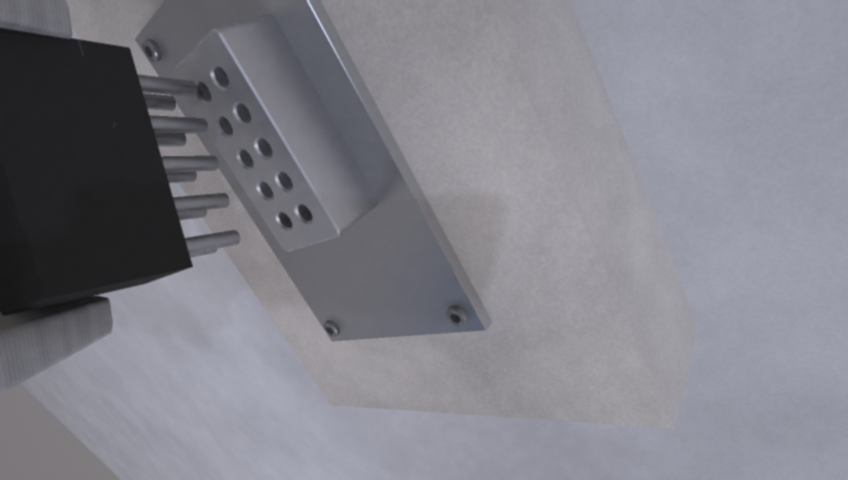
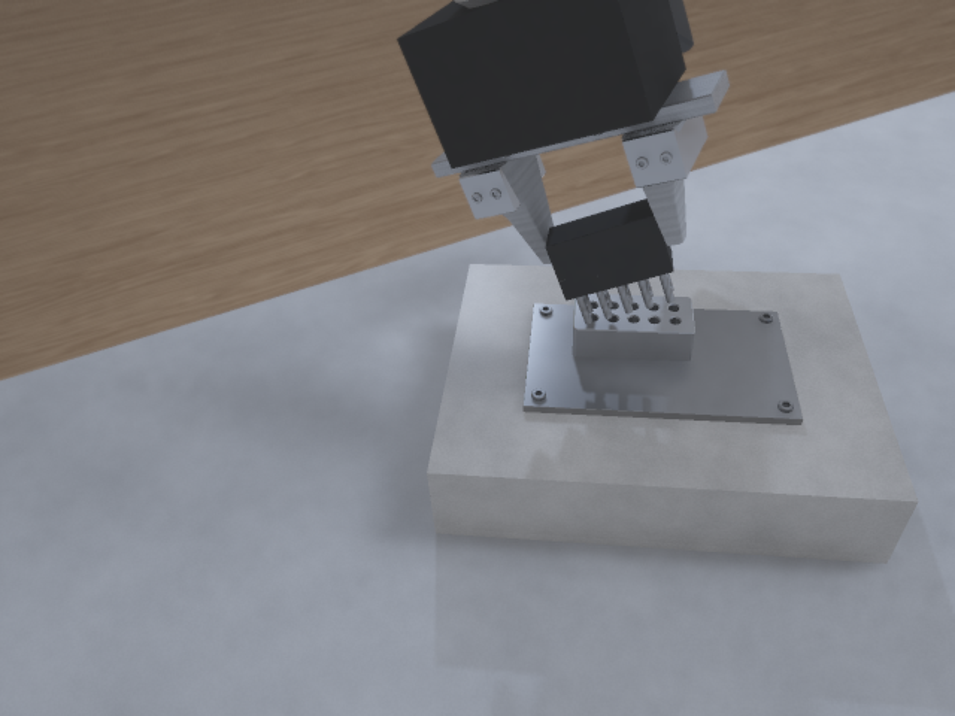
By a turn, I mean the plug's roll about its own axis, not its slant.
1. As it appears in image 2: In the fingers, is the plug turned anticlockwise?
Yes

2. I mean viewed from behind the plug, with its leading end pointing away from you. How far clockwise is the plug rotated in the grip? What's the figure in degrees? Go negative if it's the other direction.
-16

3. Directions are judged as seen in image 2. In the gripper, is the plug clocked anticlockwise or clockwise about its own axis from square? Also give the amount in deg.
16 deg anticlockwise

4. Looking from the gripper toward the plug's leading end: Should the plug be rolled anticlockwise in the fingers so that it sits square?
No
